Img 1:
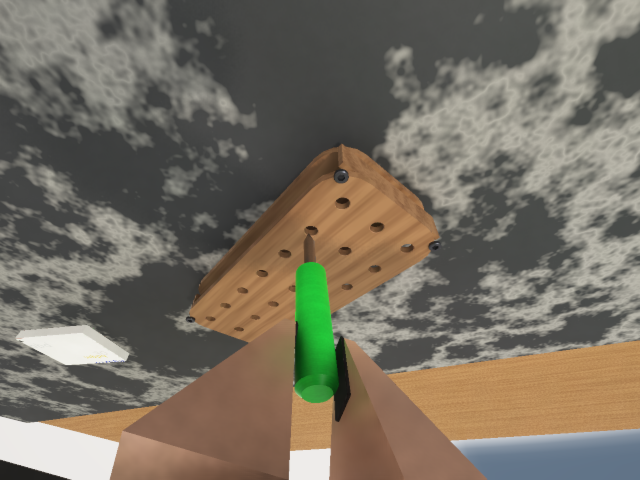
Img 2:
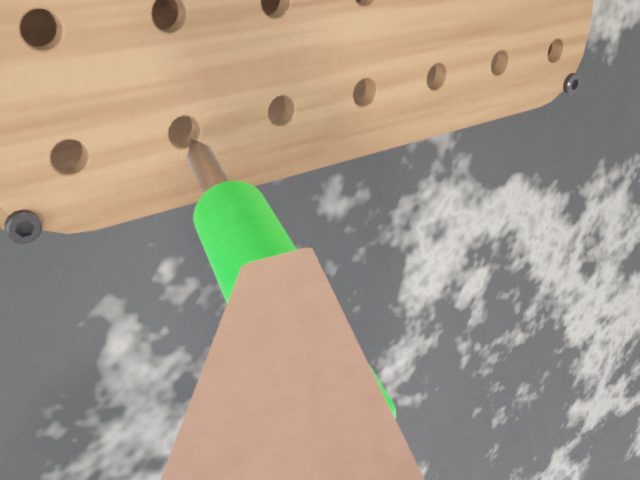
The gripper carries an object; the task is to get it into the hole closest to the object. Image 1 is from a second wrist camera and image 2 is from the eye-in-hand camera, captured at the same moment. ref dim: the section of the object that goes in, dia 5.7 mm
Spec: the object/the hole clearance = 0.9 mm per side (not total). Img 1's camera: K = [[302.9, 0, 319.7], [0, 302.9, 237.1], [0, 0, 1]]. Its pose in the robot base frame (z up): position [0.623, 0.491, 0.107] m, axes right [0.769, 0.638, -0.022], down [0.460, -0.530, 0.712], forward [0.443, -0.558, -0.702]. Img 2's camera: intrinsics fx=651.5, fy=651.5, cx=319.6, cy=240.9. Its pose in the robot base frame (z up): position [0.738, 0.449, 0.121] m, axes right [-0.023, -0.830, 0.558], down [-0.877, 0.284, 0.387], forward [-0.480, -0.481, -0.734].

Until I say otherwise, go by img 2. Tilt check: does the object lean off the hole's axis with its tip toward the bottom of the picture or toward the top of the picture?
Up

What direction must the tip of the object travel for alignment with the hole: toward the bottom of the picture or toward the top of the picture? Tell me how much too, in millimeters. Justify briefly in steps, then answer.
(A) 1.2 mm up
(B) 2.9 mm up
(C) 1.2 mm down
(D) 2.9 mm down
Tip at (192, 140), hole at (185, 132)
Gap along the axis ≈ 2.7 mm
Pushed straight in, it lands at (187, 137)
Its miss has a component of 5.3 px toward the bottom of the picture
Scale that way ≈ 4.33 px/mm
Offset = 5.3 / 4.33 = 1.2 mm
=> A
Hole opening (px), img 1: (311, 231)
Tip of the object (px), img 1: (308, 234)
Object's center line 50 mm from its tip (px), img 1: (312, 299)
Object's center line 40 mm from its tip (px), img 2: (239, 231)
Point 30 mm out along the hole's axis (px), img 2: (249, 174)
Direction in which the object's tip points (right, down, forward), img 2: [-0.36, -0.51, 0.78]
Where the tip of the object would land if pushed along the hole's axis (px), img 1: (308, 230)
